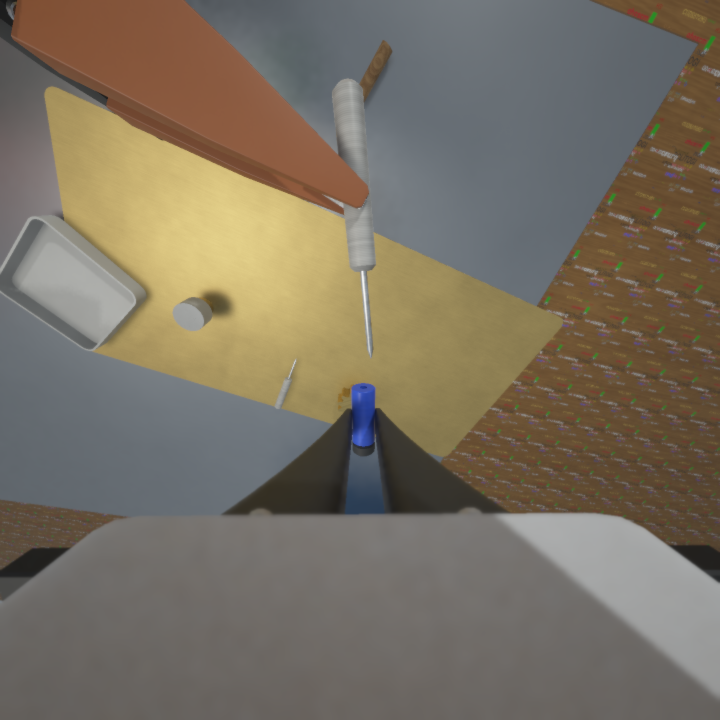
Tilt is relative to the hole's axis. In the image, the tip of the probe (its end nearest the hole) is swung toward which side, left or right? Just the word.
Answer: right
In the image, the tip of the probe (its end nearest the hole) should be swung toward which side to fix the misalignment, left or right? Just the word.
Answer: left
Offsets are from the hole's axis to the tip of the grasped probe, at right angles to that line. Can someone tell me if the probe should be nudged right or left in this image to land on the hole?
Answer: It should be nudged left.
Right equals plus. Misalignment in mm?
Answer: 3.7 mm
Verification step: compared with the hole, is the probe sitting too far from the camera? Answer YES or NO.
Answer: YES
